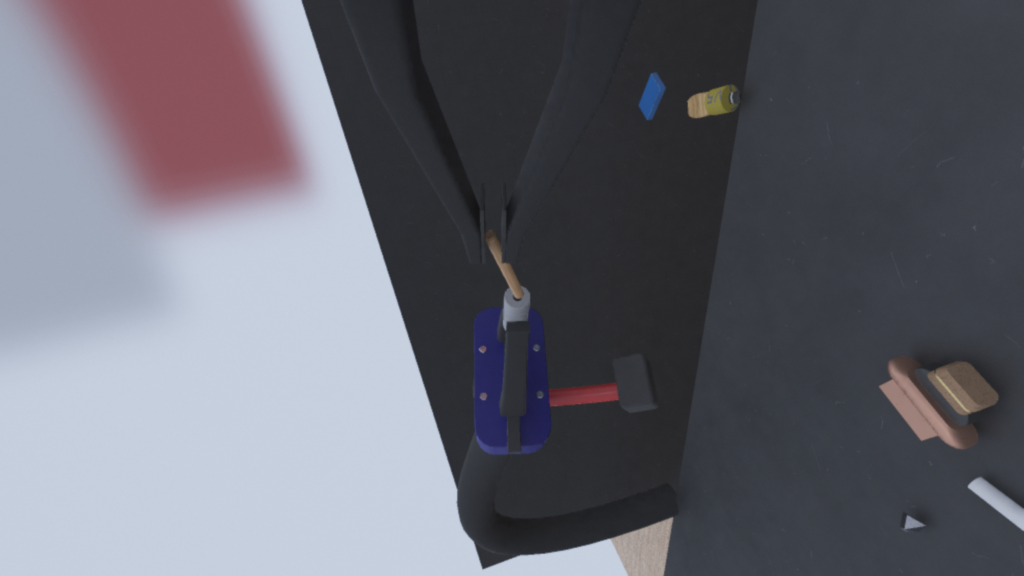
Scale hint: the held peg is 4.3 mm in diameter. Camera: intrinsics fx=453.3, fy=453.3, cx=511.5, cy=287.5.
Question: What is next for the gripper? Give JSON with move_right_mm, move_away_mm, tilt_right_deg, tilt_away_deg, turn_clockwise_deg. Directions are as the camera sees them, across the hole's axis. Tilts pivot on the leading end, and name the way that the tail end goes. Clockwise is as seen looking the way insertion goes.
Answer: {"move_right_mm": -0.7, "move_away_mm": 6.8, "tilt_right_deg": 15, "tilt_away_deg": 3, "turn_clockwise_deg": 0}

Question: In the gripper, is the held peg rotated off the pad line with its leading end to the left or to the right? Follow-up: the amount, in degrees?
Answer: right, 15 degrees
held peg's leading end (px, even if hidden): (519, 294)
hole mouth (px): (517, 296)
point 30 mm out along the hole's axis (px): (520, 264)
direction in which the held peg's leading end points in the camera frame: [0.23, 0.44, 0.87]
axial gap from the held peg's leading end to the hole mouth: 15.8 mm
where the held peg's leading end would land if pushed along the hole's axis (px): (517, 309)
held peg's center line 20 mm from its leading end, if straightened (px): (521, 272)
